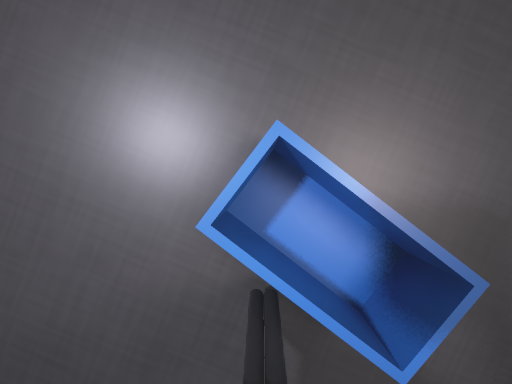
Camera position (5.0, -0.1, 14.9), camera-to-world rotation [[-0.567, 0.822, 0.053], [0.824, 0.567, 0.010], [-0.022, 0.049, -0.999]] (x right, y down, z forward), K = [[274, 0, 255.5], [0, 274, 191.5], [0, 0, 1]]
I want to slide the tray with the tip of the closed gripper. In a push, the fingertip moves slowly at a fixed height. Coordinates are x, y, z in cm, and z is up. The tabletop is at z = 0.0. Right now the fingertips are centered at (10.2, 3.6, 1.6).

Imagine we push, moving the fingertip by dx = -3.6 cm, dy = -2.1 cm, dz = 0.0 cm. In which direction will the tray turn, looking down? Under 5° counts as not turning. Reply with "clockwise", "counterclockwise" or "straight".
clockwise
